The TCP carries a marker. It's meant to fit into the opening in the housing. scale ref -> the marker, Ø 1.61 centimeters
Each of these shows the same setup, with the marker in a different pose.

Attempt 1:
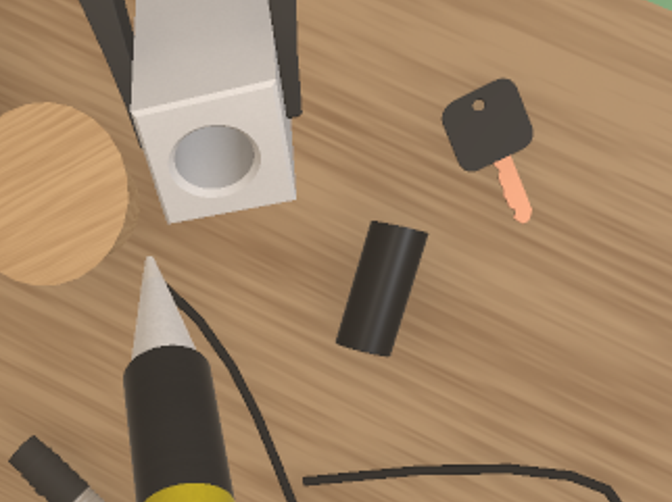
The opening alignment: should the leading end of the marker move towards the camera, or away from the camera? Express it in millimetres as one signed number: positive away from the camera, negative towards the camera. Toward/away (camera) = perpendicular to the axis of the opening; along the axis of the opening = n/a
-4
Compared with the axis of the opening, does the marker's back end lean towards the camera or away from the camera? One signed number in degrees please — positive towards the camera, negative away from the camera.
6
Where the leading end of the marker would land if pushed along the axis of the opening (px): (152,178)
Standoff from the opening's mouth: 23 mm

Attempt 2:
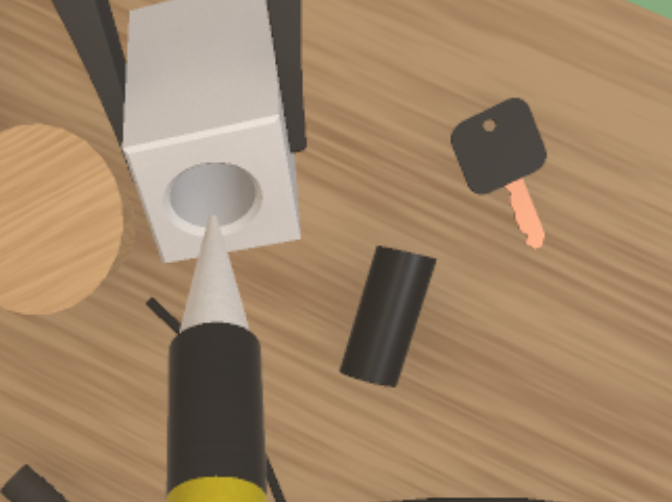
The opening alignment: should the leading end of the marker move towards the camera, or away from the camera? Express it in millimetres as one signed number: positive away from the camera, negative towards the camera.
0
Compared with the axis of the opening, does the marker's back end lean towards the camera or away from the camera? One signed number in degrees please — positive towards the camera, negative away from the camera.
0
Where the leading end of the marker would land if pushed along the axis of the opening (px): (212,201)
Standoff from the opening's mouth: 5 mm

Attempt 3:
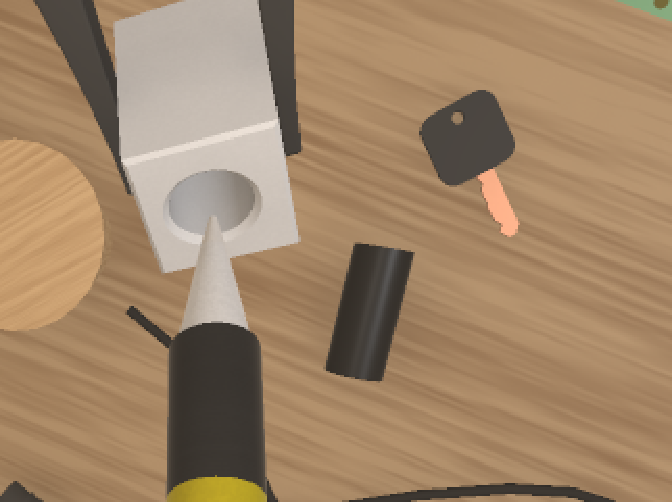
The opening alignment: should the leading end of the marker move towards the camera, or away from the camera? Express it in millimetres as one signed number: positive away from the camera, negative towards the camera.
0
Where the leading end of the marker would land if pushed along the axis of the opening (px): (211,209)
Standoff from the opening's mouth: 2 mm

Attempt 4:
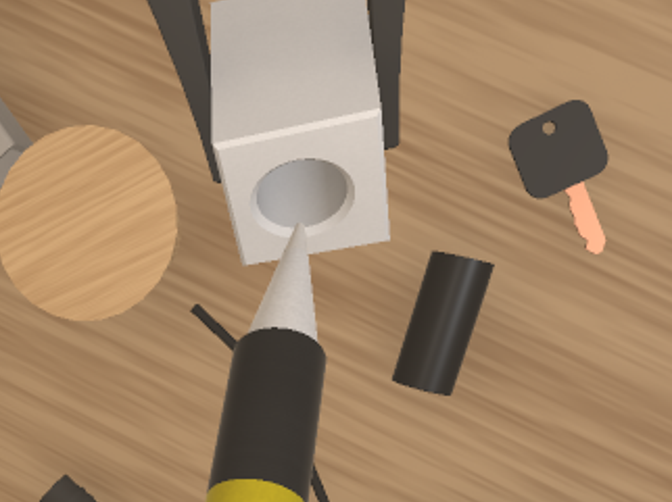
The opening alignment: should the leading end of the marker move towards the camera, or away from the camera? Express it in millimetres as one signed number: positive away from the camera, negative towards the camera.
-6
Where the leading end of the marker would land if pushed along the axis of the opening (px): (299,224)
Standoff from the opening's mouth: 0 mm

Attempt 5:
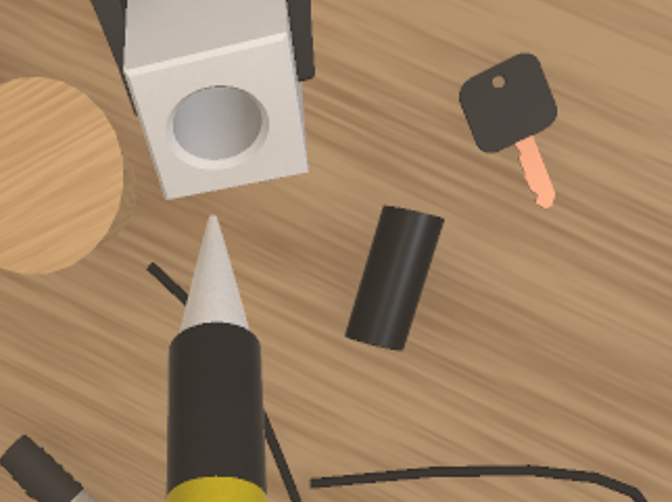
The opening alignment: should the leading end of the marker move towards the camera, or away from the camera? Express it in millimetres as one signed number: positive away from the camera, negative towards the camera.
-12
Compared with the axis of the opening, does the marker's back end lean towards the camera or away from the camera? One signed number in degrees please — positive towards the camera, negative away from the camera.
0
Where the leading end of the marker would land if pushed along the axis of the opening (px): (212,178)
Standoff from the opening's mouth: 11 mm

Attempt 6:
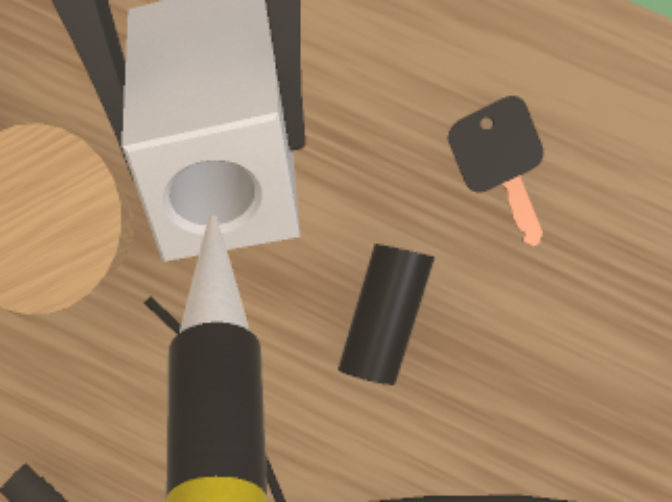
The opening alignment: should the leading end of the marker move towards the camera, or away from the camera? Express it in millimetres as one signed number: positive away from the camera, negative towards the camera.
0
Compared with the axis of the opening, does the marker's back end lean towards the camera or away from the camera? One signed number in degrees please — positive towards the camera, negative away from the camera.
0
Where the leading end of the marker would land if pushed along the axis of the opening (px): (212,199)
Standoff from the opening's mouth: 5 mm

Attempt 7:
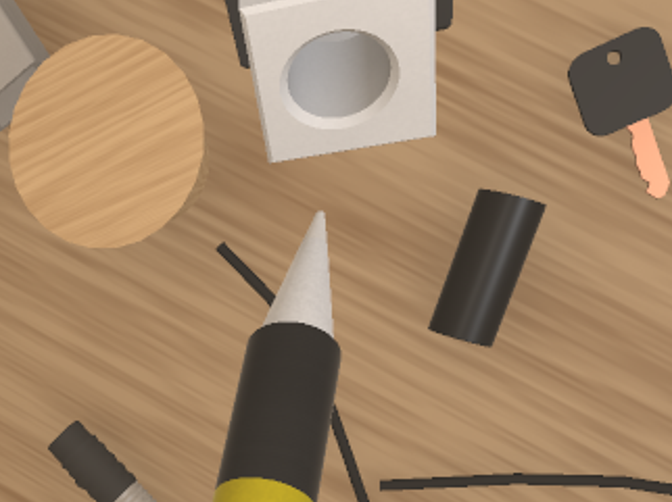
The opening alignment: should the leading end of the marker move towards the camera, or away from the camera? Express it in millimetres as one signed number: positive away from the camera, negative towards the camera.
-26
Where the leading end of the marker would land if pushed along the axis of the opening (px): (320,202)
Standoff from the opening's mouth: 3 mm
